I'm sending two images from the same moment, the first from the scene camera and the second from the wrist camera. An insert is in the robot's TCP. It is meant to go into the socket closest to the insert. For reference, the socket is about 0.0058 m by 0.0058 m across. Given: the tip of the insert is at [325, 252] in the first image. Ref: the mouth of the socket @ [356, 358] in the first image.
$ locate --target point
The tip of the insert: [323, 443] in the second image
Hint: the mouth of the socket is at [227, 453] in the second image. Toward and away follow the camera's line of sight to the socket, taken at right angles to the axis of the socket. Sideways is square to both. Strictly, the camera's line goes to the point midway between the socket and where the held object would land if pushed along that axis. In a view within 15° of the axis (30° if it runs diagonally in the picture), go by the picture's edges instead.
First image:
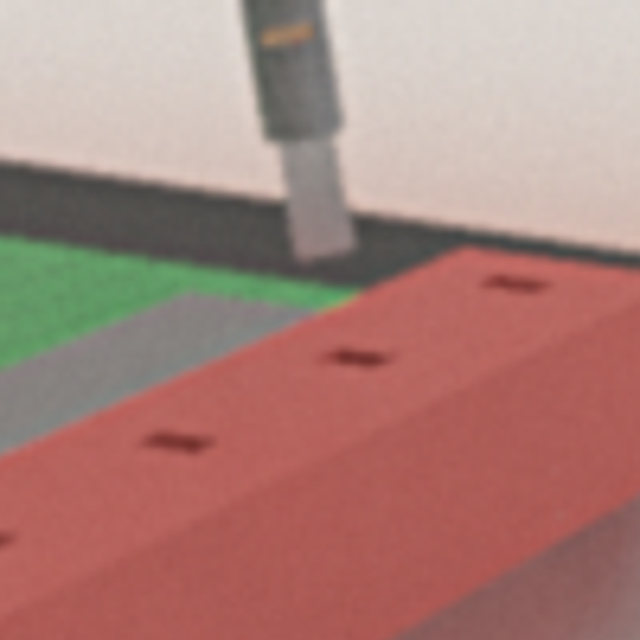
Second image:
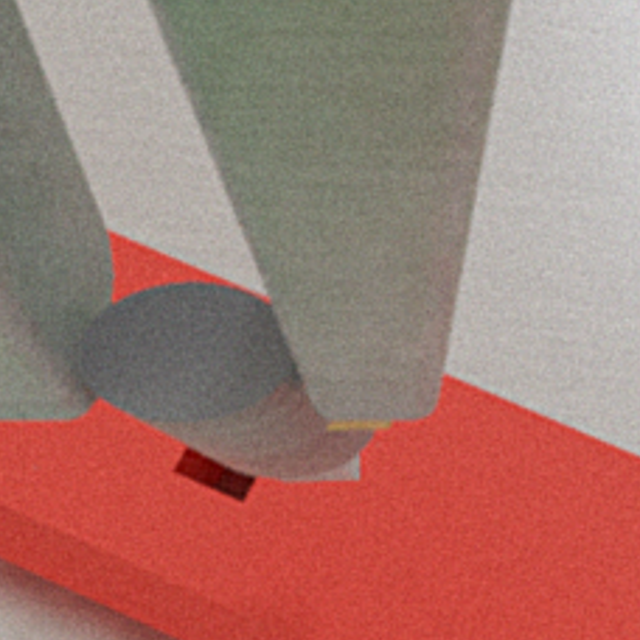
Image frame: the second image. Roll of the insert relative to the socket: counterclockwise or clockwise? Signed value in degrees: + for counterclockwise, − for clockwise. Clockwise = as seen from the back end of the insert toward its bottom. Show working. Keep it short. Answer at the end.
Across its bottom, its midline runs from [322, 481] to [323, 406]
Matched to the socket, that would run from [307, 478] to [339, 409]
So it's rolled about 25° counterclockwise
Answer: 25
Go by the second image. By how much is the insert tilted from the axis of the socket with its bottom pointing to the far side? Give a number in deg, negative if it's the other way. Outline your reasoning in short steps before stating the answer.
Bottom at [323, 443]
30 mm back along its center line: [196, 358]
If it were straight, that would be at [255, 236]
The difference has a component of 86.0 px to the near side
At about 16.89 px/mm, that's 86.0 / 16.89 = 5.1 mm
Its back end leans asin(5.1 / 30) = 10° that way, so its bottom points to the far side
Answer: 10
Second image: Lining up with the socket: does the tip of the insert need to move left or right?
Left
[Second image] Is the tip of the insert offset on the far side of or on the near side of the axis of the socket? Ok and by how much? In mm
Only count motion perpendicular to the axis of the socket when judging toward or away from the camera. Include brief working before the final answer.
The second image: bottom at [323, 443], socket at [227, 453]
The first image: bottom at [325, 252], socket at [356, 358]
Let g be the gap along the axis, d the offset away from the second image's camera, and s the offset to the right in the second image
s ≈ 6.4 mm
In the second image it looks -2.0 mm out along the axis: 0.4 g + 0.92 d - 0.05 s = -2.0
In the first image it looks 8.9 mm out along the axis: 0.98 g + 0.09 d - 0.19 s = 8.9
Solving: g = 10.9 mm, d = -6.6 mm
Answer: Near side, 6.6 mm
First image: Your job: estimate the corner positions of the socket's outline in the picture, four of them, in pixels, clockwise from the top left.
[313, 360], [339, 348], [399, 356], [374, 368]
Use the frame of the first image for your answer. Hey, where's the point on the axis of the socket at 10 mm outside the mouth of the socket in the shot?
[362, 245]
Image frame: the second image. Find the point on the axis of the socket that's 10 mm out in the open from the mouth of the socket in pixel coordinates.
[203, 399]
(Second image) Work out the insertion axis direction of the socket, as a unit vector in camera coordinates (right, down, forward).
[0.00, 0.39, 0.92]
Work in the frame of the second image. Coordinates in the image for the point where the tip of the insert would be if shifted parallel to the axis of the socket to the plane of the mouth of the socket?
[341, 500]
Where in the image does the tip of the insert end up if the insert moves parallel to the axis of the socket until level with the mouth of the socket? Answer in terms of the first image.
[318, 377]
